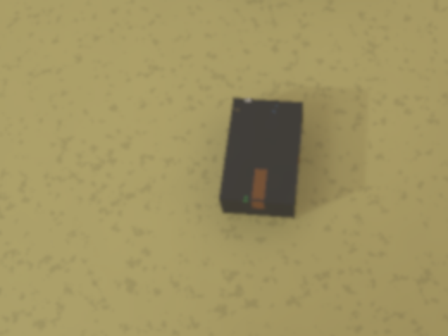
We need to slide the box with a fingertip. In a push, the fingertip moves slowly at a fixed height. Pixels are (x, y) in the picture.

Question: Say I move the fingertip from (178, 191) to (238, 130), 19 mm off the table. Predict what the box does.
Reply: It slides, and turns clockwise by about 15° (seen from above).
